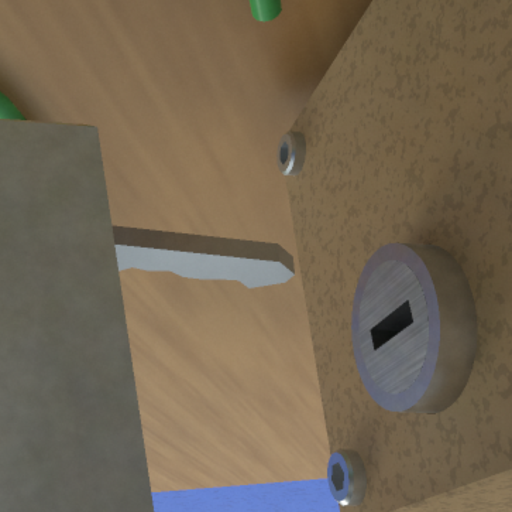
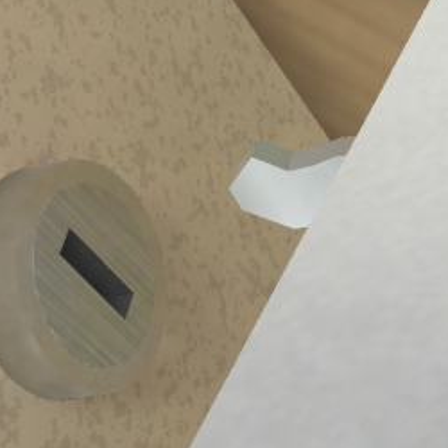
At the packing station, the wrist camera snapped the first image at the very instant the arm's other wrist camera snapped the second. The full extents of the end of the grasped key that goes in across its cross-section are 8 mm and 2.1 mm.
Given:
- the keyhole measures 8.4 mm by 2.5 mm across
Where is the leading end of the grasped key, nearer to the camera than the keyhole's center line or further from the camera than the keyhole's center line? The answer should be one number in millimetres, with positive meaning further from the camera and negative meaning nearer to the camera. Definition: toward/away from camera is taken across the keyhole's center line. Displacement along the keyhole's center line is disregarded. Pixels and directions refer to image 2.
+4.1

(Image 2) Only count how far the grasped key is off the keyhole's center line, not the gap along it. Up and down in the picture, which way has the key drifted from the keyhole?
Up

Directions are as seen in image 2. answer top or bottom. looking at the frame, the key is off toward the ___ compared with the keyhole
top

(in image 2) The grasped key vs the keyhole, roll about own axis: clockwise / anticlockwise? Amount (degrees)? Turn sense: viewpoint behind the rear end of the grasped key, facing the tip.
4.0 degrees clockwise

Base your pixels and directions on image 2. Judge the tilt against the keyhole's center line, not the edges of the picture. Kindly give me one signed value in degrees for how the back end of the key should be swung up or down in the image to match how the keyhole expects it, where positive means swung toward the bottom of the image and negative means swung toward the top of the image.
-1.8°

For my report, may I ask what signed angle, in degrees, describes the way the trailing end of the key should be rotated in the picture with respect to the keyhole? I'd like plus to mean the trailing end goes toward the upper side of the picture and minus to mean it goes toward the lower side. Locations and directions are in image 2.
+1.8°

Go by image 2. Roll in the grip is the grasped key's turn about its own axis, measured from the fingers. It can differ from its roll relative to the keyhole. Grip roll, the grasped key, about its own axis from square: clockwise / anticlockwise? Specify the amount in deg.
0.0 degrees

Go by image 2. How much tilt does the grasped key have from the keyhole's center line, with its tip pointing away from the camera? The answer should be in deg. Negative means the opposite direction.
-3.6

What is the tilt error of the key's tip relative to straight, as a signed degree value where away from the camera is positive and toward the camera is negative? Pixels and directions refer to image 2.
-3.6°
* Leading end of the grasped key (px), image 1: (289, 269)
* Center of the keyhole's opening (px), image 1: (391, 326)
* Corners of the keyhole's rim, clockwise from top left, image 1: (370, 329), (408, 299), (414, 322), (374, 351)
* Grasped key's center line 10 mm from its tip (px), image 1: (200, 260)
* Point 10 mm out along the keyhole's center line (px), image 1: (299, 321)
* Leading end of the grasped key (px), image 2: (238, 189)
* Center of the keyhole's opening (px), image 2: (97, 274)
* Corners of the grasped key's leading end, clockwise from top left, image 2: (235, 169), (248, 190), (242, 209), (228, 188)
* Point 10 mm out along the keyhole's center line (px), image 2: (218, 253)
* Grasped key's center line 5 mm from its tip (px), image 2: (300, 179)
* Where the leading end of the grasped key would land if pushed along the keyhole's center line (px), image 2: (118, 211)
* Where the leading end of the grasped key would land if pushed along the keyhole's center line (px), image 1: (379, 274)

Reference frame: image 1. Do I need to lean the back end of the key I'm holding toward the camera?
No.

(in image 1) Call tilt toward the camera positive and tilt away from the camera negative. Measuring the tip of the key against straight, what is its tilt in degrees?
-2.9°
